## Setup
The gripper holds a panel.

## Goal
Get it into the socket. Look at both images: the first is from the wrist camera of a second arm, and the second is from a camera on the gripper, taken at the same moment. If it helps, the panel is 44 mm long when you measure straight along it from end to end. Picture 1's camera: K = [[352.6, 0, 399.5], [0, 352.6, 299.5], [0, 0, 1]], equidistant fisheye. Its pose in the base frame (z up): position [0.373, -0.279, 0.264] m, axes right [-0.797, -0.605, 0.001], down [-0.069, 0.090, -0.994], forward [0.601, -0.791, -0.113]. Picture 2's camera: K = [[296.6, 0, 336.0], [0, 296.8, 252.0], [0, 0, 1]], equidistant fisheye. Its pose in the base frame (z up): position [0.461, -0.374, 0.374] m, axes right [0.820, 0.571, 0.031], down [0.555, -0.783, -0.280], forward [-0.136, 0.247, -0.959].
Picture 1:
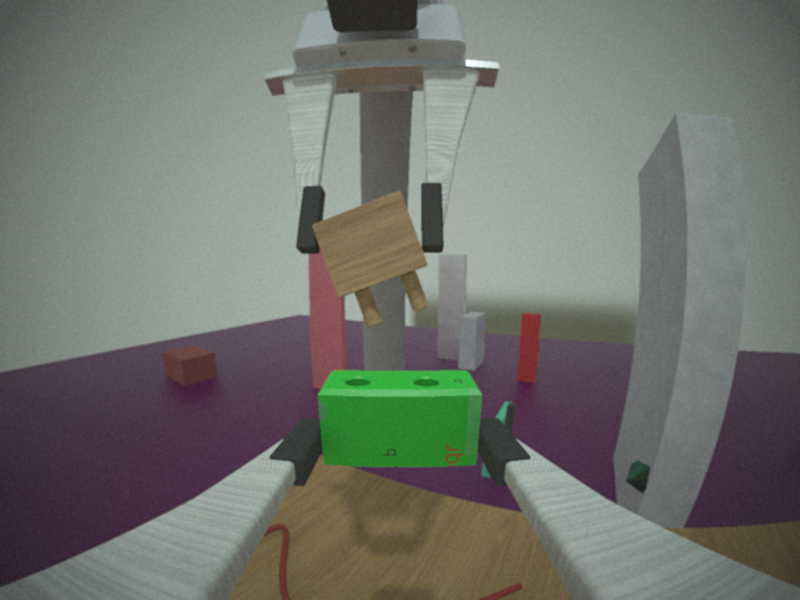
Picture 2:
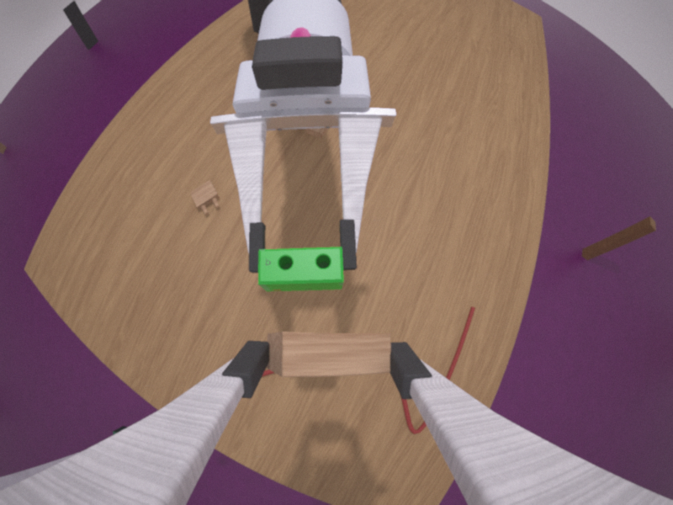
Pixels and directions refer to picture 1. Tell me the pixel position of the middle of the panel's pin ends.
(397, 316)
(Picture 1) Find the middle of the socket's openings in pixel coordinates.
(392, 381)
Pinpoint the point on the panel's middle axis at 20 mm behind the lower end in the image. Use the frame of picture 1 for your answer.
(379, 268)
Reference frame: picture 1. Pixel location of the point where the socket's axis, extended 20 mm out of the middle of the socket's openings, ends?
(391, 309)
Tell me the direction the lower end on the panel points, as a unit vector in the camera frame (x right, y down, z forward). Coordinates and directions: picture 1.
[0.34, 0.93, 0.11]
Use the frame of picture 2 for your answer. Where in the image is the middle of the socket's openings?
(304, 261)
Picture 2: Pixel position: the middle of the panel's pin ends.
(301, 350)
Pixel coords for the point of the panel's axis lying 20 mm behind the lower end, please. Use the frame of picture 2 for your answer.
(315, 352)
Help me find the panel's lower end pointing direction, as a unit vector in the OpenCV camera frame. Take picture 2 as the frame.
[-0.37, 0.28, 0.88]
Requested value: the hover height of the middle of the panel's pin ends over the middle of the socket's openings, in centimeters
1.09 cm
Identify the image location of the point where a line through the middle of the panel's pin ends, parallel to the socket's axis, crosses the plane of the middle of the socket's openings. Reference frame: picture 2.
(303, 349)
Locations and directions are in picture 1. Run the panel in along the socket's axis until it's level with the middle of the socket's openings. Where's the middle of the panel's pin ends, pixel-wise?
(397, 344)
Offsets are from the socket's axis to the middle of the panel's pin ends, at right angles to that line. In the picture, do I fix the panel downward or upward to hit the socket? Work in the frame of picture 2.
Fix it upward in the picture.
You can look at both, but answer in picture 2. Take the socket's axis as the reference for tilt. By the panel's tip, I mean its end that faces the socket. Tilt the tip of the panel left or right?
Right
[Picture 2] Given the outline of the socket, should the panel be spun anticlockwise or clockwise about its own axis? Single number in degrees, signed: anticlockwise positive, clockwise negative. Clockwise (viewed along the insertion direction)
3
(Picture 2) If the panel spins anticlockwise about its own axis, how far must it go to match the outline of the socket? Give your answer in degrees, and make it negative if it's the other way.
3
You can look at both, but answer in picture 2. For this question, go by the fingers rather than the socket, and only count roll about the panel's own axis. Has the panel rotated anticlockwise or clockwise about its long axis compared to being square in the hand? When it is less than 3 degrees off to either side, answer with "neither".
neither
